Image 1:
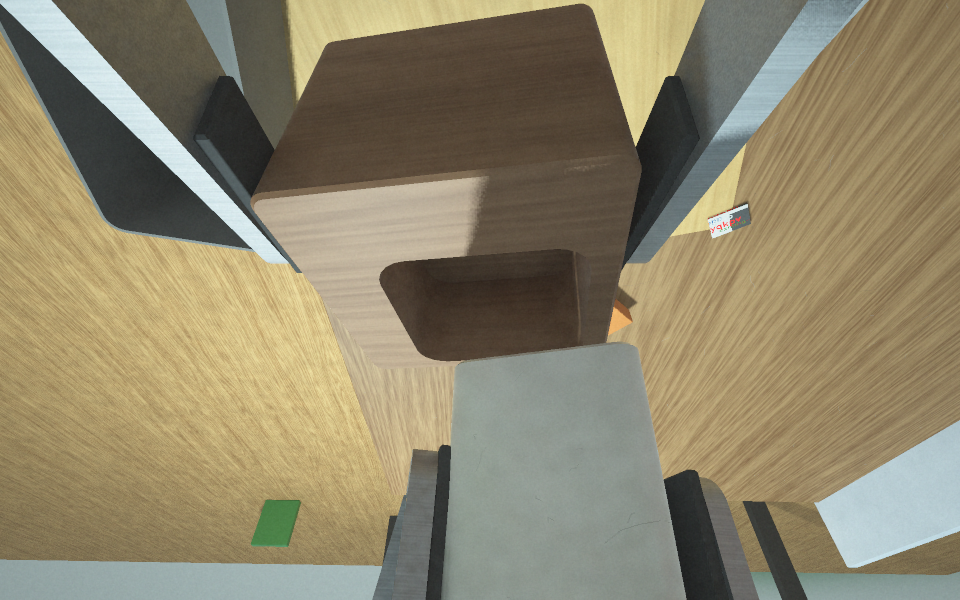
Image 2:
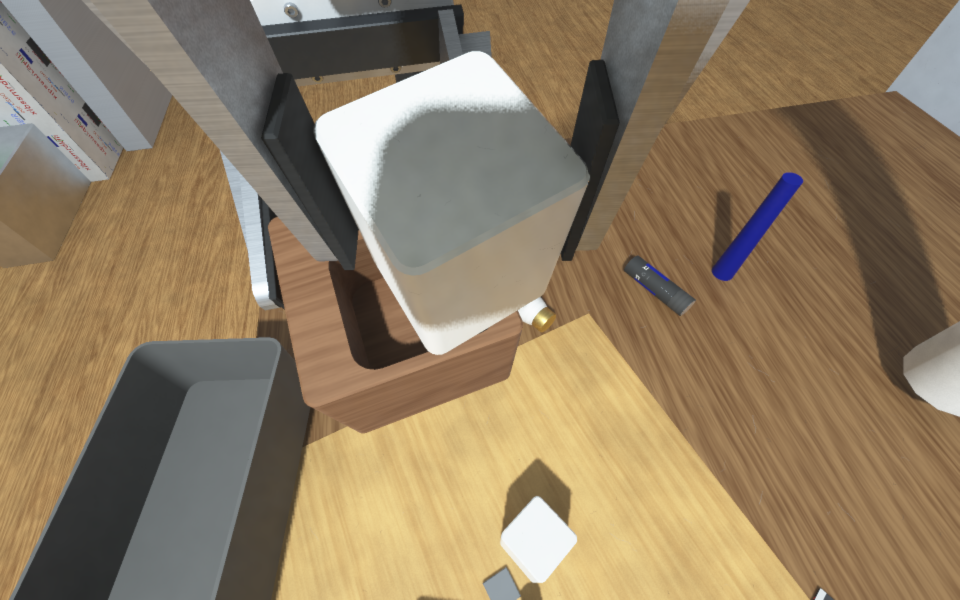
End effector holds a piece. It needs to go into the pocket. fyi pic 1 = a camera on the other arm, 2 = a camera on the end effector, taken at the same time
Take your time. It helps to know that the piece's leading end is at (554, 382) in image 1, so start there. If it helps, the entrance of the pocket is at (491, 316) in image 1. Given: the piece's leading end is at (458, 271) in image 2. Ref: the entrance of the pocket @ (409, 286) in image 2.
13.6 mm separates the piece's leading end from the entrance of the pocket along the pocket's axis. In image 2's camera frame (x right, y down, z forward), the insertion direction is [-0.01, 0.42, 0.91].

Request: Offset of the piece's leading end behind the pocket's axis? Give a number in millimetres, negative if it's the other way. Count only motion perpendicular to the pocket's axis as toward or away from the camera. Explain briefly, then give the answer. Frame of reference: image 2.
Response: Image 2: leading end at (458, 271), pocket at (409, 286)
Image 1: leading end at (554, 382), pocket at (491, 316)
Let g be the gap along the axis, d the offset away from image 2's camera, and s the offset to the right in image 2
s ≈ 14.3 mm
In image 2 it looks 0.0 mm out along the axis: 0.47 g + 0.88 d - 0.1 s = 0.0
In image 1 it looks 14.6 mm out along the axis: 0.84 g - 0.54 d + 0.01 s = 14.6
Solving: g = 13.6 mm, d = -5.6 mm
So: -5.6
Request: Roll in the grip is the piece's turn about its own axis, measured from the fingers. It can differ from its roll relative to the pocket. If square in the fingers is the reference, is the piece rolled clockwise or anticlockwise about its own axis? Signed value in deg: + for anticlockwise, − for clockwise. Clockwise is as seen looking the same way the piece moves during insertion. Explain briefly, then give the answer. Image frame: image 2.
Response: Across its leading end, its midline runs from (402, 302) to (511, 242)
Square in the fingers, that would run from (394, 273) to (521, 269)
So it's rolled about 30° anticlockwise
So: 30
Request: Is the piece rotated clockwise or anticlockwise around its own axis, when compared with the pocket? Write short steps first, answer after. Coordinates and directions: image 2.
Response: Across its leading end, its midline runs from (402, 302) to (511, 242)
Matched to the pocket, that would run from (397, 291) to (516, 251)
So it's rolled about 11° anticlockwise
So: anticlockwise
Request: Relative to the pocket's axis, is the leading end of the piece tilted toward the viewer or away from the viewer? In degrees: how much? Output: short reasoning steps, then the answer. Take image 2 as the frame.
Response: If it were straight, the piece would be seen about 29° from end-on
It's seen about 26° from end-on
Its tail end leans 29 - 26 = 3° toward the viewer, so its leading end points away from the viewer
So: away, 3°
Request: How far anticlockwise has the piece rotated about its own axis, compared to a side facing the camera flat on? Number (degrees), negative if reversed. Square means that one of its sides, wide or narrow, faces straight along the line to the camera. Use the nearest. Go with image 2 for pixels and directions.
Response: 27
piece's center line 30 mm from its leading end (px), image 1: (566, 538)
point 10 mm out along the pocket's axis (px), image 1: (491, 355)
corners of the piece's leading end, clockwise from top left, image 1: (454, 361), (632, 339), (638, 400), (503, 411)
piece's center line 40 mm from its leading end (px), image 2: (450, 174)
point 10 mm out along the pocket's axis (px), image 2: (404, 270)
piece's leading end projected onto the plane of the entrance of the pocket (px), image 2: (460, 293)
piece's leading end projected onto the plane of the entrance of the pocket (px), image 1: (550, 329)
